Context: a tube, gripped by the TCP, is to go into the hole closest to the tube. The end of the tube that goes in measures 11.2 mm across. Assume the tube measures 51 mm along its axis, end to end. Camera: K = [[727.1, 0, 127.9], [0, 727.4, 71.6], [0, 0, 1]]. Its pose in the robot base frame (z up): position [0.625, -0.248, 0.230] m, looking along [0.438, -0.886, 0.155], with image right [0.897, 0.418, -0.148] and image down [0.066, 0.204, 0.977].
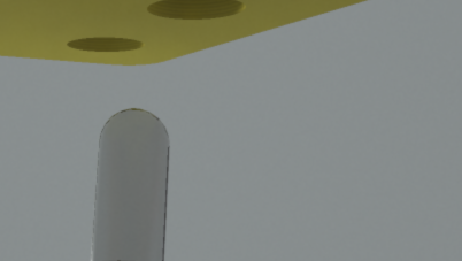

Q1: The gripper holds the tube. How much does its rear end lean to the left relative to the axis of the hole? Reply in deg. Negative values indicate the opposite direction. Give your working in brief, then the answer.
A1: Tip at [136, 109]
20 mm back along its center line: [128, 239]
If it were straight, that would be at [136, 238]
The difference has a component of 7.8 px to the left
At about 6.53 px/mm, that's 7.8 / 6.53 = 1.2 mm
Its rear end leans asin(1.2 / 20) = 3° that way, so its tip points to the right
So: +3

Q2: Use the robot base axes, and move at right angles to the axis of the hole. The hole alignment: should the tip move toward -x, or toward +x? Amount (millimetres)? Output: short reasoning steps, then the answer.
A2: Move to the right ≈ -5.0 mm, along [0.90, 0.41, -0.14]
Move away from the viewer ≈ 7.3 mm, along [0.43, -0.85, 0.30]
x: -5.0 × 0.9 + 7.3 × 0.43 = -1.4 mm
So: 1.4 mm -x

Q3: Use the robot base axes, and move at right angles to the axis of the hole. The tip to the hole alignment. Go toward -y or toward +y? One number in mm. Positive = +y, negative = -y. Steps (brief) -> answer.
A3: Move to the right ≈ -5.0 mm, along [0.90, 0.41, -0.14]
Move away from the viewer ≈ 7.3 mm, along [0.43, -0.85, 0.30]
y: -5.0 × 0.41 + 7.3 × -0.85 = -8.3 mm
So: -8.3

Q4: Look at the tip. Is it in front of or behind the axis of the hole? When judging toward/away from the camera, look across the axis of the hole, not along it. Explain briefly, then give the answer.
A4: Tip at [136, 109], hole at [105, 44]
Gap along the axis ≈ 11.7 mm
Pushed straight in, it lands at [135, 36]
Its miss has a component of 8.4 px toward the viewer
Scale that way ≈ 1.16 px/mm
Offset = 8.4 / 1.16 = 7.2 mm
So: In front

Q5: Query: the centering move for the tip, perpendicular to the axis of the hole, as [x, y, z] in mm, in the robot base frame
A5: [-1.4, -8.2, 2.9]

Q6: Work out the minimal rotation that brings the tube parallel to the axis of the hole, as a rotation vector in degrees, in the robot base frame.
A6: [1, 4, -1]

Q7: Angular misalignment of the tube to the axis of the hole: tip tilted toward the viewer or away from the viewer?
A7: Away
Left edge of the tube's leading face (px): [128, 108]
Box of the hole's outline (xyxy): [66, 37, 144, 51]
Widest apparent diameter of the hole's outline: 77 px
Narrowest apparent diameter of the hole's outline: 14 px
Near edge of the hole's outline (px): [104, 37]
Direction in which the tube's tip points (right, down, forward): [0.06, -0.98, 0.19]
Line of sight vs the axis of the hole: 79°
